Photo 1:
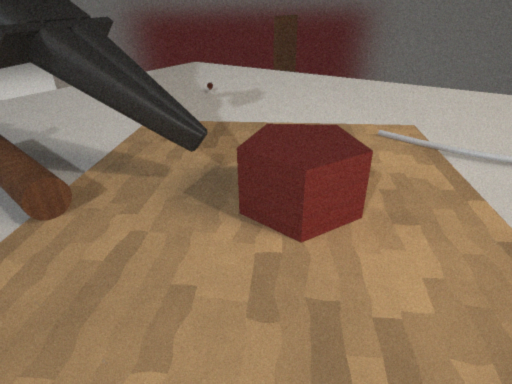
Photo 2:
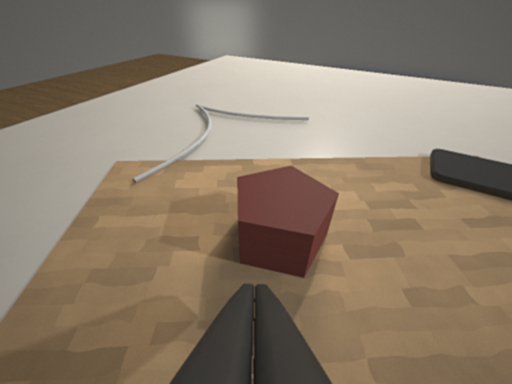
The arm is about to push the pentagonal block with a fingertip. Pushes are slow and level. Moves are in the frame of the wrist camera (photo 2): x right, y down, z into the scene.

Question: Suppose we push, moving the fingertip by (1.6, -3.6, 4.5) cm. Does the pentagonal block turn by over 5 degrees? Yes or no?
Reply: No
